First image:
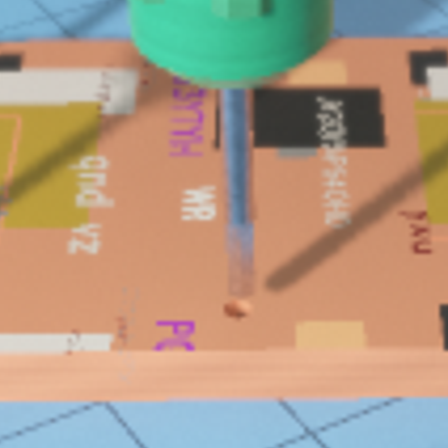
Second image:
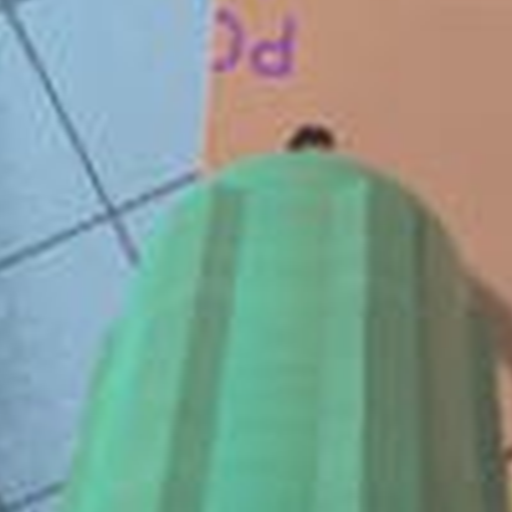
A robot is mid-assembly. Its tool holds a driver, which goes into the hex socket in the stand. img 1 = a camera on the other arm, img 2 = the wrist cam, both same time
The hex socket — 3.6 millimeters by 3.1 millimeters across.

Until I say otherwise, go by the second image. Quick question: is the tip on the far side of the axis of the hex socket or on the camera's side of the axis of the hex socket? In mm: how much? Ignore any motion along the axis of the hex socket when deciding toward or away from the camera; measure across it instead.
0.5 mm to the far side

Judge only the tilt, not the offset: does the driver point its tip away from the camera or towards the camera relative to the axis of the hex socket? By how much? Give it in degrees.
1° away

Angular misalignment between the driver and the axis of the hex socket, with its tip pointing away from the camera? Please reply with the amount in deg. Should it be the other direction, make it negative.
+1

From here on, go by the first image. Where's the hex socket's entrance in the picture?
[238, 309]

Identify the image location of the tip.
[242, 290]

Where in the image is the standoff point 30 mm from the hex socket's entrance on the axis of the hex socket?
[231, 67]

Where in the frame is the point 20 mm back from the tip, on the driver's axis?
[236, 137]

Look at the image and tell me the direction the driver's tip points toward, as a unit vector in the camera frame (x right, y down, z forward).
[0.01, 0.74, 0.67]

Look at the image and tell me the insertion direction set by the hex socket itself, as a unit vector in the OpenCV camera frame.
[0.00, 0.77, 0.64]

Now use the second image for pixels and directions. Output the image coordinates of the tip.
[312, 166]

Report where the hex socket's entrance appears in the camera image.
[312, 148]

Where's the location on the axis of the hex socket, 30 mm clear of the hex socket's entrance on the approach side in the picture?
[324, 286]

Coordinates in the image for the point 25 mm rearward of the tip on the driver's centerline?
[304, 276]

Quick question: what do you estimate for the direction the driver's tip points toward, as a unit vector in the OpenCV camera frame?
[0.03, -0.25, 0.97]

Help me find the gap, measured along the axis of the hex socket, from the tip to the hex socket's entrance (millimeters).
2.5

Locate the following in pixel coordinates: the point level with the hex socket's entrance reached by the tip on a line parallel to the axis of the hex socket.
[311, 155]

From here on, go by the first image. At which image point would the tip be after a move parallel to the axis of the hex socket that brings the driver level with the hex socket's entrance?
[242, 309]
